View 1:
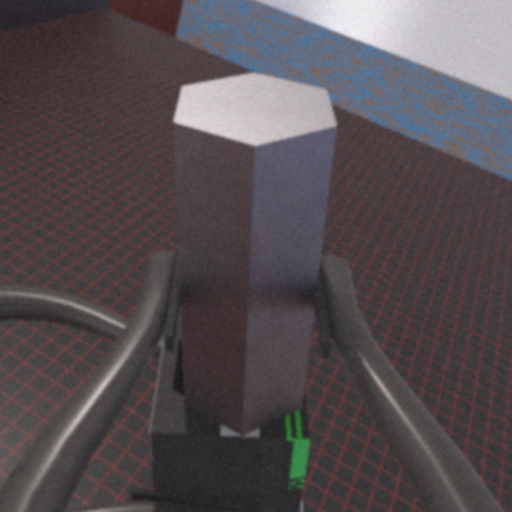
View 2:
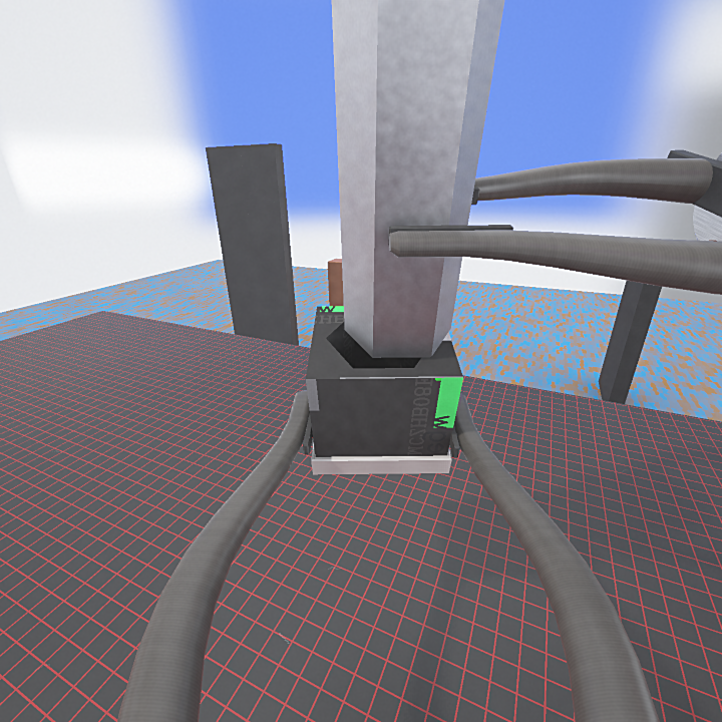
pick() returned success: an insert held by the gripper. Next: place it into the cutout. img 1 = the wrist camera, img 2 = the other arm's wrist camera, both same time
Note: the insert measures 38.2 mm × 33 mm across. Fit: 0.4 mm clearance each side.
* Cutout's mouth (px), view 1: (230, 365)
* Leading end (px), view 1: (242, 379)
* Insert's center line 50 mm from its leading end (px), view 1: (248, 243)
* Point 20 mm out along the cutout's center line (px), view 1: (232, 317)
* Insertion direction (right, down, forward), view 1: [0.00, 0.84, 0.54]
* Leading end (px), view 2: (397, 329)
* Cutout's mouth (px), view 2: (381, 337)
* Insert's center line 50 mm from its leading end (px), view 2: (407, 179)
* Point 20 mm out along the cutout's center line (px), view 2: (382, 286)
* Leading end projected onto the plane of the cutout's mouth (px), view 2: (397, 331)
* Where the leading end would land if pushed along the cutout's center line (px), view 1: (242, 382)
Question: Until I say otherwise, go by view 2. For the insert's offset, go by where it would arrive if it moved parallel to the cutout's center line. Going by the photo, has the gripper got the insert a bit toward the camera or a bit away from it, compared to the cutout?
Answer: A bit away from the camera, 4.2 mm.
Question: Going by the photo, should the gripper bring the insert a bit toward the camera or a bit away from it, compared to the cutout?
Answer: A bit toward the camera, 4.2 mm.
